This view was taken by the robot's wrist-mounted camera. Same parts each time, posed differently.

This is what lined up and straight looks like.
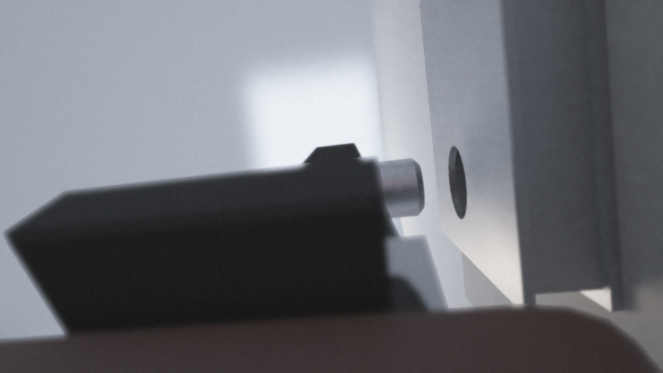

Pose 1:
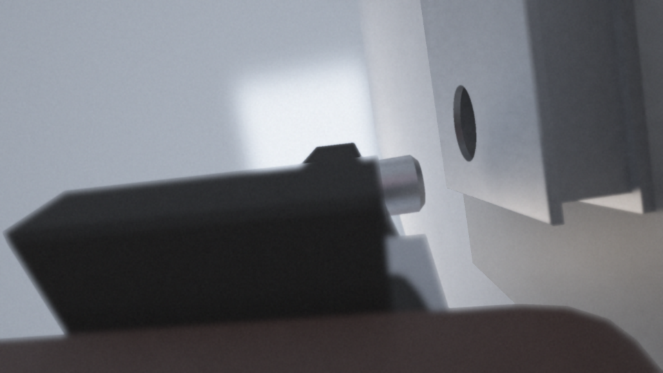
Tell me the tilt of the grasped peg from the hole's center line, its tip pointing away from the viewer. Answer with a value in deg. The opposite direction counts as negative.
0.2
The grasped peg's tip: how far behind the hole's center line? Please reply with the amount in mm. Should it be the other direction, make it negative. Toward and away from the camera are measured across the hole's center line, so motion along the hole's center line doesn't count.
3.6
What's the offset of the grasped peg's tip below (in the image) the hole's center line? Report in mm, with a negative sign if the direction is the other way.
15.7
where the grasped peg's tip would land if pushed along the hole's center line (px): (467, 175)

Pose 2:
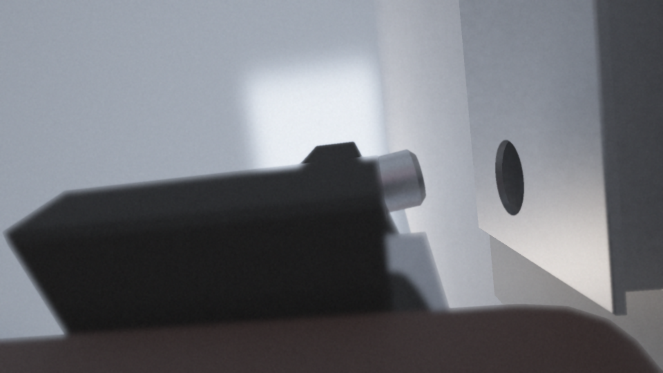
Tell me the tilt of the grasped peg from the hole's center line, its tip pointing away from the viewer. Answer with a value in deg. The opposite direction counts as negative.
0.3
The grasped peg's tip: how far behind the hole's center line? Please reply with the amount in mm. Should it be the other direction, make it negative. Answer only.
1.9
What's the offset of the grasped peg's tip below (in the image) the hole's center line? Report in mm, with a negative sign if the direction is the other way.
-3.5
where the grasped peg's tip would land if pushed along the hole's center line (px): (504, 166)

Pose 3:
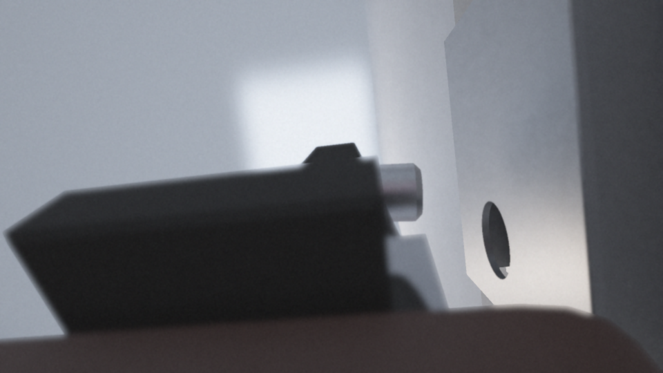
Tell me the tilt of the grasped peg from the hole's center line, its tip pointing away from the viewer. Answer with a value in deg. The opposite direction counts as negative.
-2.7
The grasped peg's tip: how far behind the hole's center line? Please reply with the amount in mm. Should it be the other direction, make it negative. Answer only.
2.6
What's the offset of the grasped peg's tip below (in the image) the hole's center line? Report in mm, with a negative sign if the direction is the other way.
-16.7
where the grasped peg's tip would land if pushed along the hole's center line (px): (483, 184)

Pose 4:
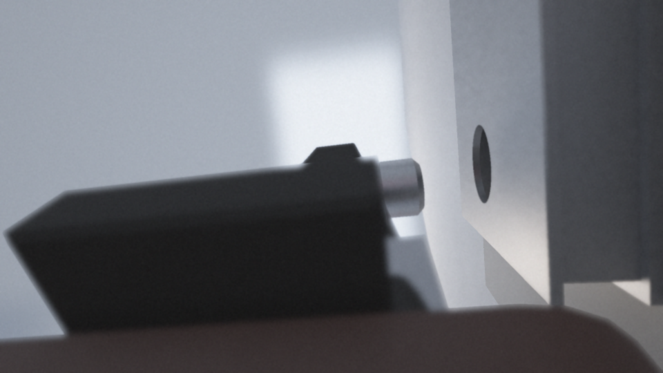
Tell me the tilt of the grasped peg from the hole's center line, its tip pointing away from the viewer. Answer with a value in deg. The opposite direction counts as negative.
3.8
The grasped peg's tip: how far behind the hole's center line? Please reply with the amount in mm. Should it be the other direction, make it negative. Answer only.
5.6
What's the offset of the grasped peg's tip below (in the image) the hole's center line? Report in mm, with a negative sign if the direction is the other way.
5.2
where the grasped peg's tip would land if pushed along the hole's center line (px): (478, 181)

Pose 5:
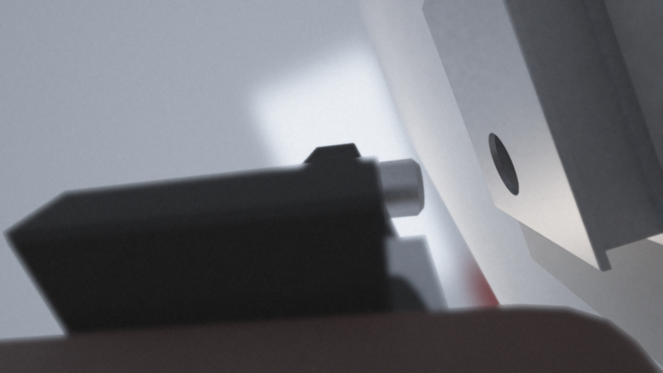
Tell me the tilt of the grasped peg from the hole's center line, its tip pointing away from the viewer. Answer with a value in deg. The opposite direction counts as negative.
5.7
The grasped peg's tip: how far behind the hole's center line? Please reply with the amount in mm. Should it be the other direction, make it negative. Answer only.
-15.9
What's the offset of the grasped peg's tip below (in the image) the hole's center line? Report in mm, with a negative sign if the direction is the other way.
-2.4
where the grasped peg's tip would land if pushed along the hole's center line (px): (512, 152)

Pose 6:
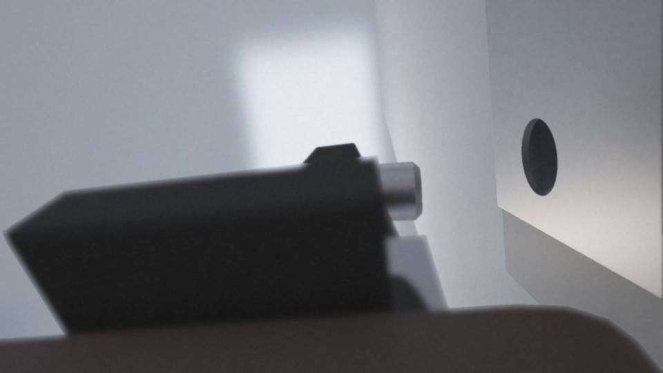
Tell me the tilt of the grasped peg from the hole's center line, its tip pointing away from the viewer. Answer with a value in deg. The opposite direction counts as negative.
-4.4
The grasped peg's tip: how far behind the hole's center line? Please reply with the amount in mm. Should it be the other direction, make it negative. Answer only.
2.0
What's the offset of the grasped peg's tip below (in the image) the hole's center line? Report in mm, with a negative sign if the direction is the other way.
6.2
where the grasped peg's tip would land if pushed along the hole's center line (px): (537, 178)

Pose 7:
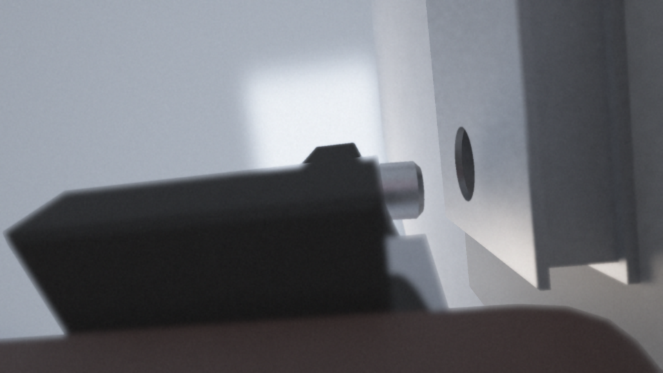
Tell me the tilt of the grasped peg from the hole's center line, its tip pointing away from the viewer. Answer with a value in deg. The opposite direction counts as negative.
0.6
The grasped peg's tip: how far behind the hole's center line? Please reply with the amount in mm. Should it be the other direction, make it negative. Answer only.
2.0
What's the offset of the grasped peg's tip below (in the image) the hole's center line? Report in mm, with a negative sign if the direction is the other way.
6.4
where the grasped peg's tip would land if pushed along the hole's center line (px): (464, 184)
